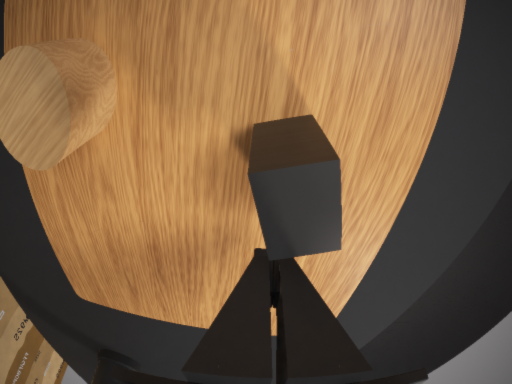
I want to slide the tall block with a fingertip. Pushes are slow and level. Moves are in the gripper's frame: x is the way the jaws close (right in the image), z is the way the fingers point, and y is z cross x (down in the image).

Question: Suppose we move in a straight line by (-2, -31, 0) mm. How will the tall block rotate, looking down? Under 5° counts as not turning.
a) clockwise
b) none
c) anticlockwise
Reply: a

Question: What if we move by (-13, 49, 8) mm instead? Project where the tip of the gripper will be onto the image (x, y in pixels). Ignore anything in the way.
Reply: (249, 295)

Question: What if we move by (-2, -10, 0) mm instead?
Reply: (270, 245)

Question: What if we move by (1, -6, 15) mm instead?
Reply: (274, 233)

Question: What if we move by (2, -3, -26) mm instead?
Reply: (277, 292)

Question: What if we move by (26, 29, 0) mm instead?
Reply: (308, 288)

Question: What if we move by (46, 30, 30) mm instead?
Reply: (328, 257)

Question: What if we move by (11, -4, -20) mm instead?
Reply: (295, 281)
